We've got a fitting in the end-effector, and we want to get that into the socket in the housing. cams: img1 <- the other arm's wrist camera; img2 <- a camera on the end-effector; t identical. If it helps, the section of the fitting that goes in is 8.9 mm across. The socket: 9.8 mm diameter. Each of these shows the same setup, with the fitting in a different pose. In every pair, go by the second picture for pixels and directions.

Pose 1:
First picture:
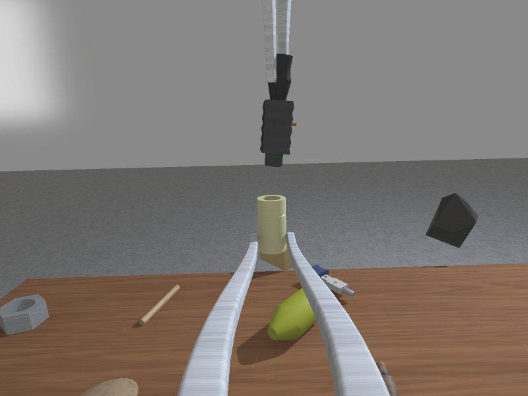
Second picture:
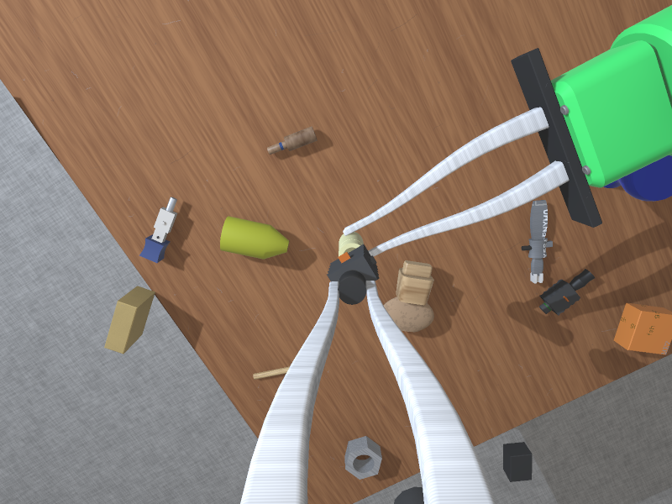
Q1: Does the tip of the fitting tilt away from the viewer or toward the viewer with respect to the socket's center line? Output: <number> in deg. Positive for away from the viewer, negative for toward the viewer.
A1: 5
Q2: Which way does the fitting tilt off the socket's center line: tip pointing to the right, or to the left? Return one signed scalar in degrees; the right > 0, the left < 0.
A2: 2
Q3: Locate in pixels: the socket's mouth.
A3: (352, 256)

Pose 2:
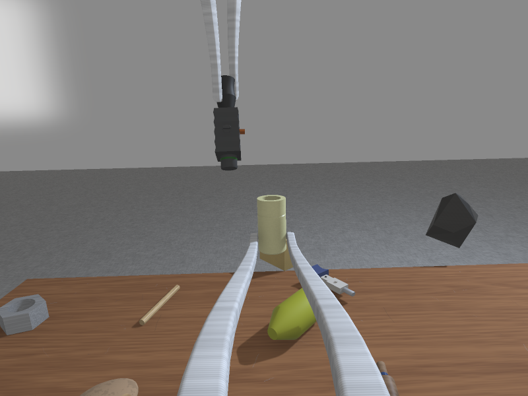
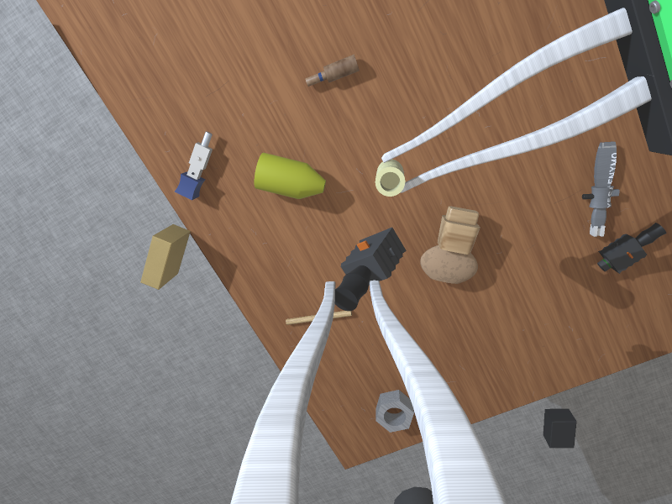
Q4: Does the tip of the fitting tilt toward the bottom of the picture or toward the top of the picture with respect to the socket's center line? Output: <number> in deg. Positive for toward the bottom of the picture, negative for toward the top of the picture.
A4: -12
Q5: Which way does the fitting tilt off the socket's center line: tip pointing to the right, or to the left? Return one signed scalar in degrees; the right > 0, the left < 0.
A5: 18
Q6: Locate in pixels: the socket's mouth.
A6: (390, 181)

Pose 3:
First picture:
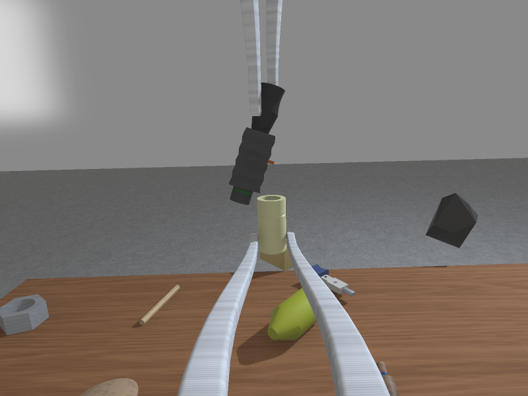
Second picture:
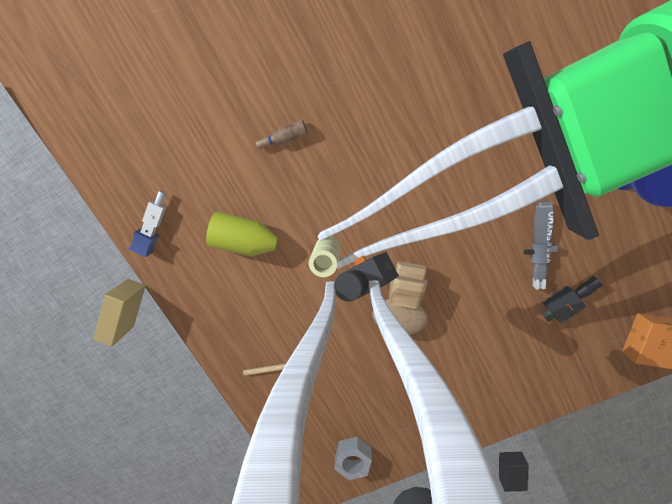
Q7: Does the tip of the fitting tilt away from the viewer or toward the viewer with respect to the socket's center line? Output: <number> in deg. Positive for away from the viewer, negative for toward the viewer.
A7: 11
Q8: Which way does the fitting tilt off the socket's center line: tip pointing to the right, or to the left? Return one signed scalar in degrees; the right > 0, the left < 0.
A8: 17
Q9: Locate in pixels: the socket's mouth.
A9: (322, 263)

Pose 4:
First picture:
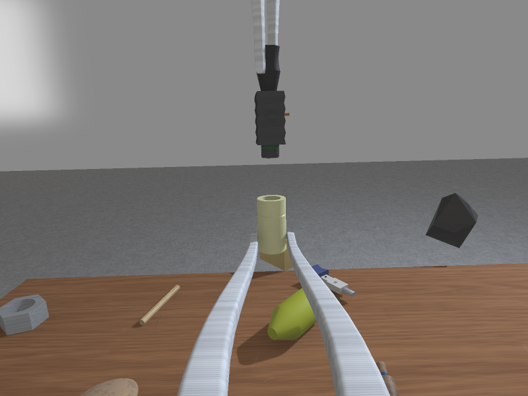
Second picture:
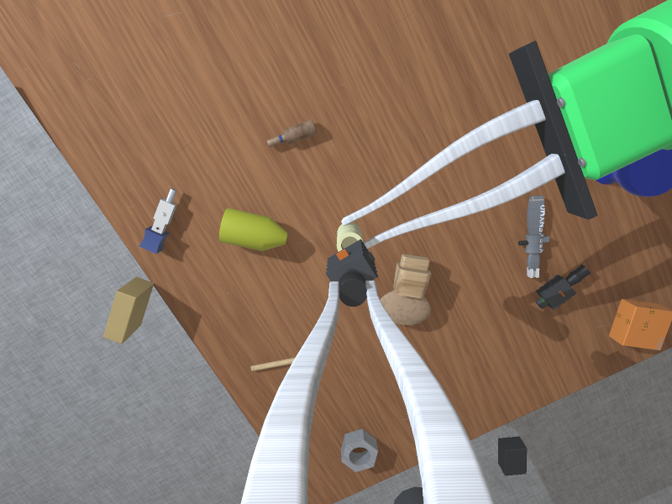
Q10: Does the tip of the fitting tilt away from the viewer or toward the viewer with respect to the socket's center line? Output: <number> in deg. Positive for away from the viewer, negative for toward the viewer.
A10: 0
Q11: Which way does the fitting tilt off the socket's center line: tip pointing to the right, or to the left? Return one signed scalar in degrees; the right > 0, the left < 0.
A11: 0
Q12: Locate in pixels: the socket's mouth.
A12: (349, 245)
